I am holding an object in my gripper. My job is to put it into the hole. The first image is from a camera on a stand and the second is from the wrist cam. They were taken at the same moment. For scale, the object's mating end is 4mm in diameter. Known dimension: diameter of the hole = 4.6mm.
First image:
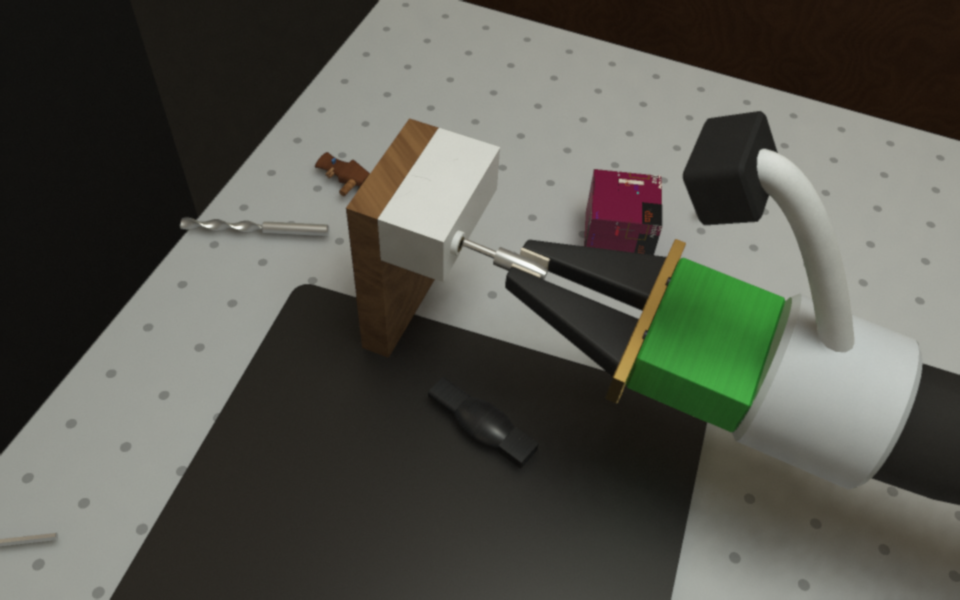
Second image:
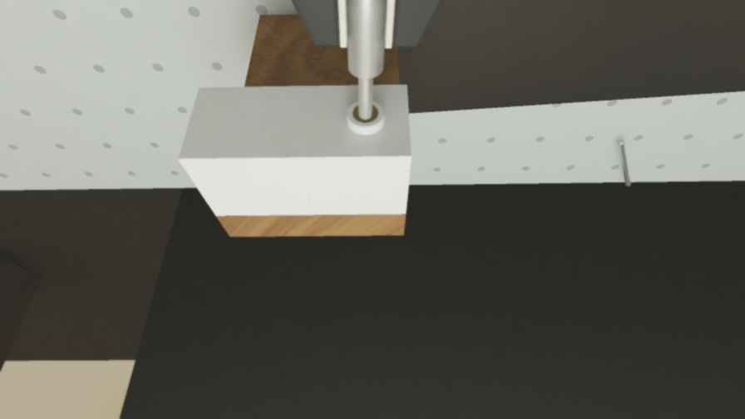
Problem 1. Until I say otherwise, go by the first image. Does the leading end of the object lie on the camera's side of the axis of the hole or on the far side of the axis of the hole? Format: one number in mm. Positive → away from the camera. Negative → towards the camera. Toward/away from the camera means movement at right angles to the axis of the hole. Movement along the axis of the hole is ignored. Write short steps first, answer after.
The first image: tip at x=463, y=241, hole at x=460, y=244
The second image: tip at x=365, y=116, hole at x=365, y=113
Let g be the gap along the axis, d the offset away from the first image's camera, and s the offset downward in the first image
s ≈ -1.5 mm
In the first image it looks 0.8 mm out along the axis: 0.97 g + 0.25 d = 0.8
In the second image it looks -0.1 mm across the axis (right is positive): -0.59 d + 0.8 s = -0.1
Solving: g = 1.3 mm, d = -1.9 mm
So: -1.9
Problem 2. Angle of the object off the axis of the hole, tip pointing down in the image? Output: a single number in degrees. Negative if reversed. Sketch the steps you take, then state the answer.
Tip at x=463, y=241
30 mm back along its center line: x=519, y=265
If it were straight, that would be at x=520, y=261
The difference has a component of 3.7 px down in the image
At about 2.08 px/mm, that's 3.7 / 2.08 = 1.8 mm
Its tail end leans asin(1.8 / 30) = 3° that way, so its tip points up in the image
So: -3
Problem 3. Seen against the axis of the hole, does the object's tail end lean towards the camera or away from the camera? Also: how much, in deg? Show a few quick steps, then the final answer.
If it were straight, the object would be seen about 76° from end-on
It's seen about 77° from end-on
Its tail end leans 77 - 76 = 1° away from the camera, so its tip points towards the camera
So: 1° away
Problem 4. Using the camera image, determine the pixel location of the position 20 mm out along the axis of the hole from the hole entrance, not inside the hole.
x=498, y=257
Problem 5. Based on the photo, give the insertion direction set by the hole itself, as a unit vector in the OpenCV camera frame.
[-0.92, -0.33, 0.21]
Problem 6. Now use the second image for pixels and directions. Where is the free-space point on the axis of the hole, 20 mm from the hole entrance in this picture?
x=363, y=61
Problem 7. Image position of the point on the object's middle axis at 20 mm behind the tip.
x=365, y=60
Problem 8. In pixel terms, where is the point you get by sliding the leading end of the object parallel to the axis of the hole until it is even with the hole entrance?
x=365, y=119
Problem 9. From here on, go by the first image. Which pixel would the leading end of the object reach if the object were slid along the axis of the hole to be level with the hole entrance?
x=461, y=241
